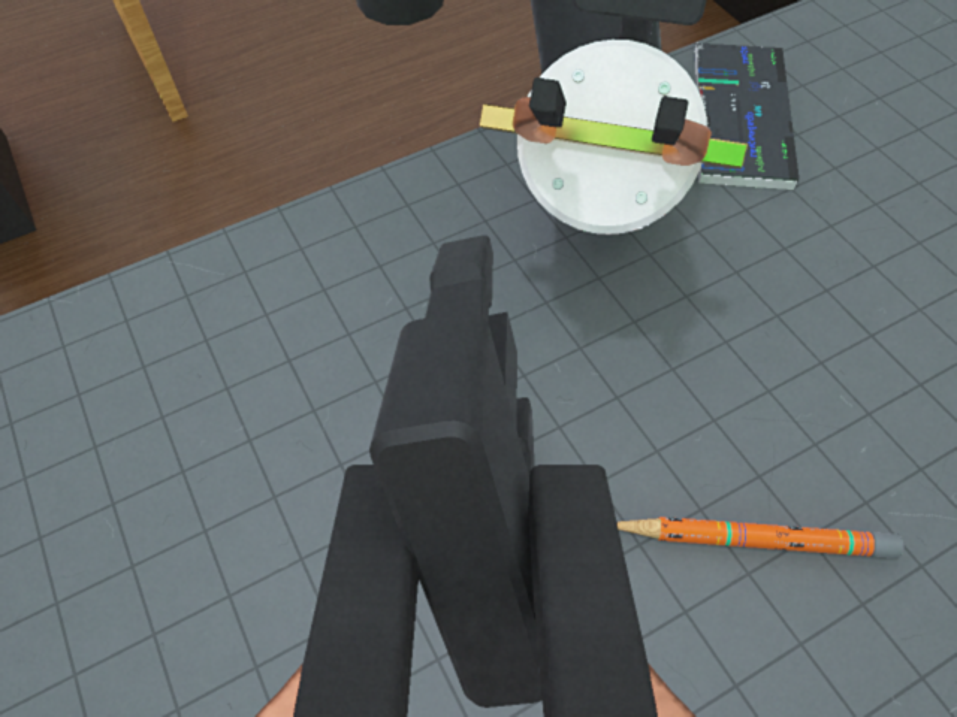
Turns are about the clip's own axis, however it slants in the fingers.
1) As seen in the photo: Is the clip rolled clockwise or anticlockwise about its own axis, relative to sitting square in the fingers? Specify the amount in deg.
Anticlockwise, 13.6 degrees
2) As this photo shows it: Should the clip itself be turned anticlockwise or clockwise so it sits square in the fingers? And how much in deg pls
Clockwise, 13.6 degrees
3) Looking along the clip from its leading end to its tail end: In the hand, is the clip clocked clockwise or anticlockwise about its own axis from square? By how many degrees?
Clockwise, 13.6 degrees
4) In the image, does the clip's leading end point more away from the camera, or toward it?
Away
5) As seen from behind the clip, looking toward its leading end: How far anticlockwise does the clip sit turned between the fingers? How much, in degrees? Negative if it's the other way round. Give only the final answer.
13.6
